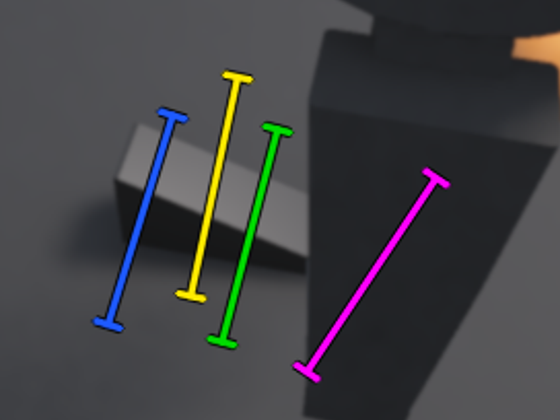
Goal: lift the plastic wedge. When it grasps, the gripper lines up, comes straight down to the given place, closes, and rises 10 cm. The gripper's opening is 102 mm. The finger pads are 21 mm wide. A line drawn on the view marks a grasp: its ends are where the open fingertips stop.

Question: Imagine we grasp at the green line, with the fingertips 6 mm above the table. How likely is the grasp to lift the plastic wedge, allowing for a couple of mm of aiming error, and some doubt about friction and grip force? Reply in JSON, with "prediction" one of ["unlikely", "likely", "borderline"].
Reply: {"prediction": "likely"}
